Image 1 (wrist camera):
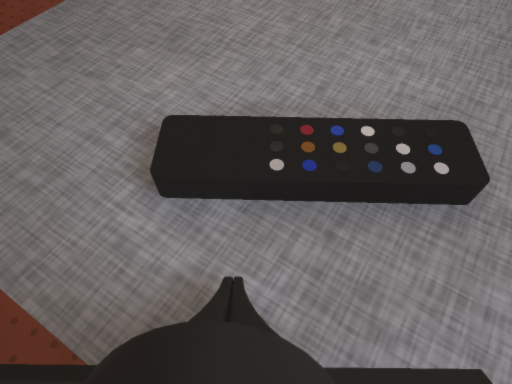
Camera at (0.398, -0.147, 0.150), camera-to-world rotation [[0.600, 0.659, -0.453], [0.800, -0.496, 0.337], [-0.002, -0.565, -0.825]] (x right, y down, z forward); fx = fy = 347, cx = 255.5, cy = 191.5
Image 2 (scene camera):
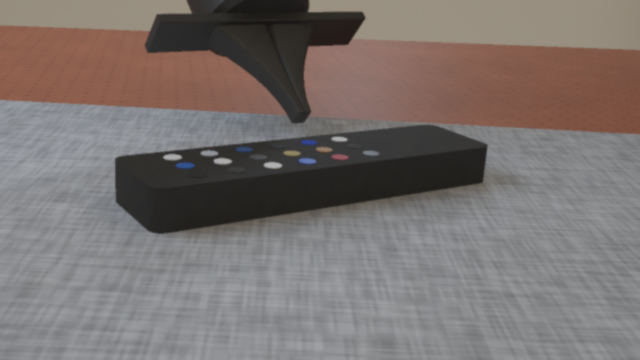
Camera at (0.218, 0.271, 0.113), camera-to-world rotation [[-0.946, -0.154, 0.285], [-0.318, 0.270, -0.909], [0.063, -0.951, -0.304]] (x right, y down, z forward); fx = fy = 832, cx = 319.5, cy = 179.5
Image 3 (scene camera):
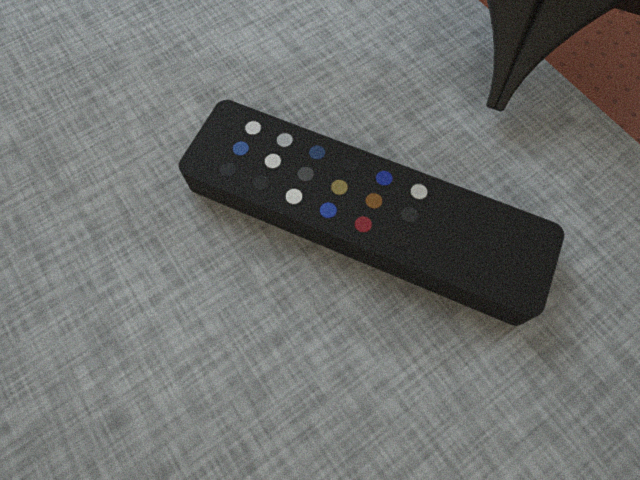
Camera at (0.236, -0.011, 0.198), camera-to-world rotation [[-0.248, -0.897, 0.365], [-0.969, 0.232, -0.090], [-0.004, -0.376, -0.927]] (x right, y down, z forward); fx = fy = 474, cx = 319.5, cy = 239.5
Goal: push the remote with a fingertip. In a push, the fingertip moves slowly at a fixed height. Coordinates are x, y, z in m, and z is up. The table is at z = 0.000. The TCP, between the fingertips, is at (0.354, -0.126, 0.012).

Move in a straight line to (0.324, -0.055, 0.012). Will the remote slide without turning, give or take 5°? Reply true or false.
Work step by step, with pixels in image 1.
The push goes from (233, 286) to (313, 160).
In image 1, it goes mostly up.
The center of mass is at (313, 158). Projected to the push's height, it's at (314, 154).
The push's line passes through the center of mass.
Pushing up, through the center of mass, slides it with almost no turn.
Answer: true

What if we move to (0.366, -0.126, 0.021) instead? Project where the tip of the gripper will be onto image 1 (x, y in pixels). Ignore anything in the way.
(250, 303)

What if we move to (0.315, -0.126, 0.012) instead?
(184, 219)

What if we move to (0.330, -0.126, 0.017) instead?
(200, 238)
